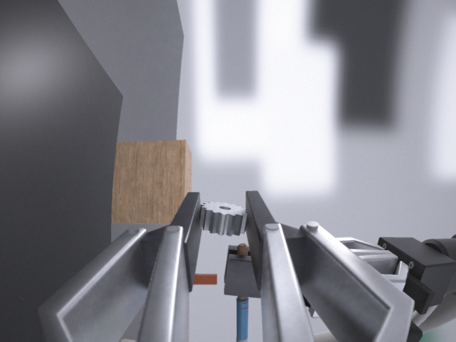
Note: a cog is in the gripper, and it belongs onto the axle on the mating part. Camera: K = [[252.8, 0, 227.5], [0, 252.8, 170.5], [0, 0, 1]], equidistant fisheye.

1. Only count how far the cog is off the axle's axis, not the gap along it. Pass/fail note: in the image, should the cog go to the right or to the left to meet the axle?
To the right
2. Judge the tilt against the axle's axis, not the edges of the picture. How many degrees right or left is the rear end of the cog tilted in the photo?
10° right.
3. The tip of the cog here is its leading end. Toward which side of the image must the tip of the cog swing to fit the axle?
Right
